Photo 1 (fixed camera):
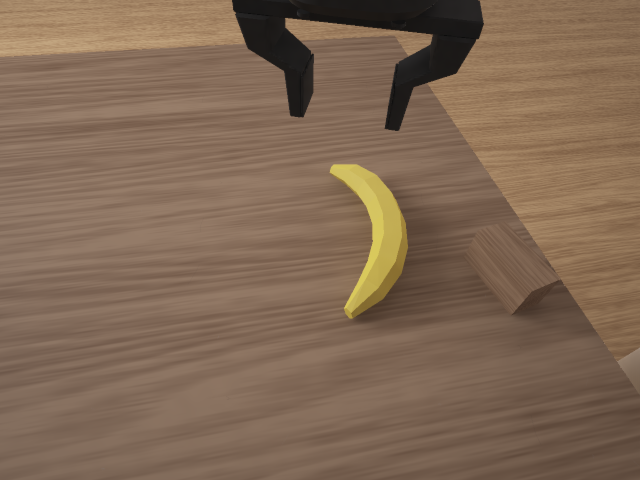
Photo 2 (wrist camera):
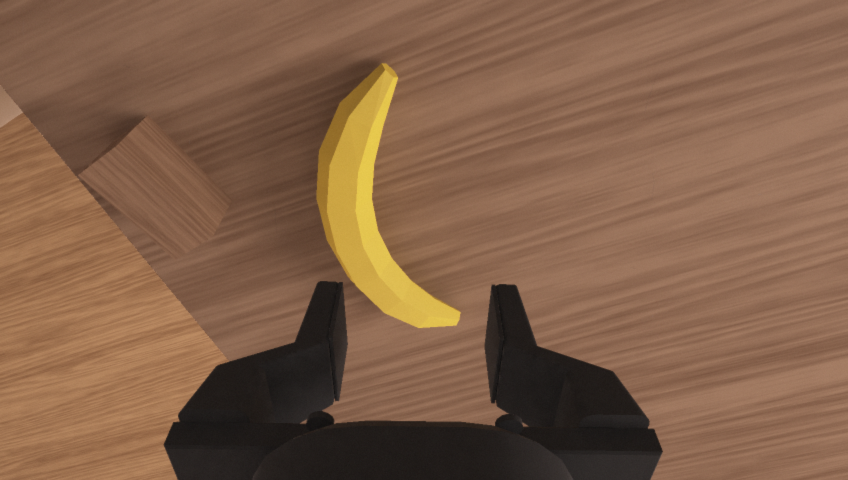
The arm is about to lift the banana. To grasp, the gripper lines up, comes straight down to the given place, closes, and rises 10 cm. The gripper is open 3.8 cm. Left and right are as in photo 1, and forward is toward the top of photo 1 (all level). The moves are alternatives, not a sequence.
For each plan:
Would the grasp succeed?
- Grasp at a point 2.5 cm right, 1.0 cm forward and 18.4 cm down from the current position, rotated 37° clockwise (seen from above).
No.
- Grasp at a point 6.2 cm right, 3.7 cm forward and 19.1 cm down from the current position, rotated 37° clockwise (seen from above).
No.
